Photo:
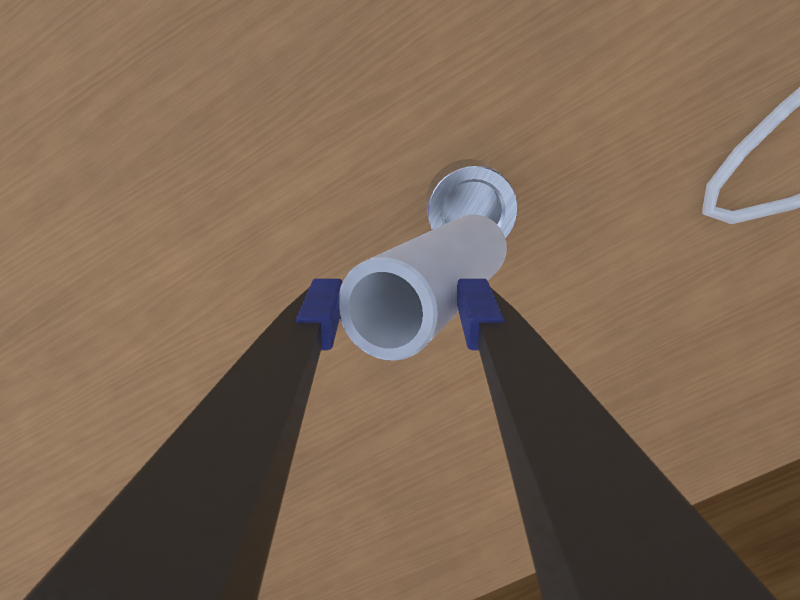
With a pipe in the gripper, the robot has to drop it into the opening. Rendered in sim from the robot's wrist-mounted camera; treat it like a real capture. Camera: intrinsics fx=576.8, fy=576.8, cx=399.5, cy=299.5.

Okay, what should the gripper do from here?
Swing the pipe's tail end 20° to the right and 6° toward the bottom of the picture, pivoting on its tip. Shift the pipe 4.7 mm to the right and 4.3 mm toward the top of the picture. Then slide it straight in.

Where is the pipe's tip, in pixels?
(473, 247)

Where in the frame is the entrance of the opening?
(472, 211)

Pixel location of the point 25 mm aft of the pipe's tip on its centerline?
(457, 259)

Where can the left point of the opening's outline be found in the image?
(443, 211)

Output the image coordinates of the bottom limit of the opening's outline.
(471, 240)

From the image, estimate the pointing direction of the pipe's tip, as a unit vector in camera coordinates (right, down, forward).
[0.34, -0.24, 0.91]

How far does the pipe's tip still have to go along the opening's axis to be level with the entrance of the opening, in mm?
Can't tell exactly when looking along the axis: about 38 to 66 mm. A look from the side would help.

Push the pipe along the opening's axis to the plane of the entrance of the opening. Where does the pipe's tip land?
(462, 221)
